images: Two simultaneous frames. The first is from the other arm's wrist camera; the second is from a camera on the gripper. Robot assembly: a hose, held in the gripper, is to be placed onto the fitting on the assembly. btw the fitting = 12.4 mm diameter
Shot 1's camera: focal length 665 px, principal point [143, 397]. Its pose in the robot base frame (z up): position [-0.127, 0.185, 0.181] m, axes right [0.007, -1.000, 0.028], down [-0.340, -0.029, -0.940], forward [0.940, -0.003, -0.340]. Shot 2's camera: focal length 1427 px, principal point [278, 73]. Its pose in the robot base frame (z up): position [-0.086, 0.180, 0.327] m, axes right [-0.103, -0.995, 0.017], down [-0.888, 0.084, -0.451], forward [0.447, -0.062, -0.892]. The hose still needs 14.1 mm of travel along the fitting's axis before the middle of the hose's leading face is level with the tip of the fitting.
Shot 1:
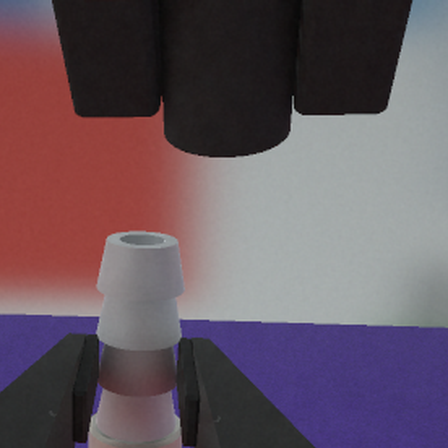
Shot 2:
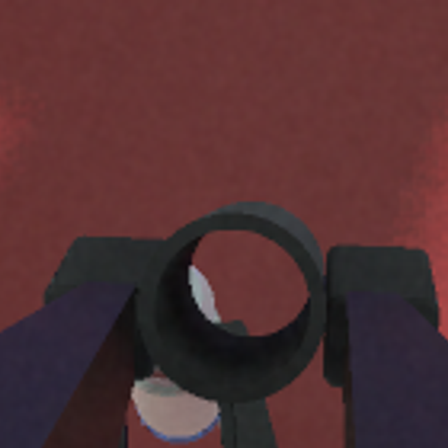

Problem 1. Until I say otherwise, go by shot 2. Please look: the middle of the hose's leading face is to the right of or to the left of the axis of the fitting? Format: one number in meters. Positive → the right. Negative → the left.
0.0101

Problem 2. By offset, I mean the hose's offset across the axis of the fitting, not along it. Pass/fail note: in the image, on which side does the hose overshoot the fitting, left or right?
Right

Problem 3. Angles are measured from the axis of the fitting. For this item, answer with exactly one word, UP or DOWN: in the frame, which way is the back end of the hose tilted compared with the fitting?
DOWN

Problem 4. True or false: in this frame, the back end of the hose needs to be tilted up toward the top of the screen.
True

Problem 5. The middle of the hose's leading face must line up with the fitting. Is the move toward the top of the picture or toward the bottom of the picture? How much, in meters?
Up, 0.0003 m
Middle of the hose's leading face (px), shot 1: [226, 132]
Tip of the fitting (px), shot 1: [142, 239]
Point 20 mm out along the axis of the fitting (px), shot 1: [148, 76]
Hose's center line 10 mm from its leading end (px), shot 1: [228, 45]
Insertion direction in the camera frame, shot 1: [-0.04, 0.89, 0.45]
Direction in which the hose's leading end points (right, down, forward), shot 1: [0.06, 0.73, 0.68]
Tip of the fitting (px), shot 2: [160, 297]
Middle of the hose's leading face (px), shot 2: [251, 275]
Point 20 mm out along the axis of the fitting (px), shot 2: [152, 258]
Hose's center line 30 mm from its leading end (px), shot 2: [234, 304]
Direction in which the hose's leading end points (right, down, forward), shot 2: [0.03, 0.06, 1.00]
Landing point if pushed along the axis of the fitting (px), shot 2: [248, 301]
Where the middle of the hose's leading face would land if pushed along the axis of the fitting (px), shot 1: [216, 244]

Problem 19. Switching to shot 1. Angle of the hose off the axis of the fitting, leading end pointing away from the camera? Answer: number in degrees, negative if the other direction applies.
17

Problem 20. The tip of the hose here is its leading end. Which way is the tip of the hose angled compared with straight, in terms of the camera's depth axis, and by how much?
Away from the camera, 17°

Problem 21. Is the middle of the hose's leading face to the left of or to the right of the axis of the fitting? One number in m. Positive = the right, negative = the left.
0.0101

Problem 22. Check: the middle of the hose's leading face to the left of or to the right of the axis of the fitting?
Right
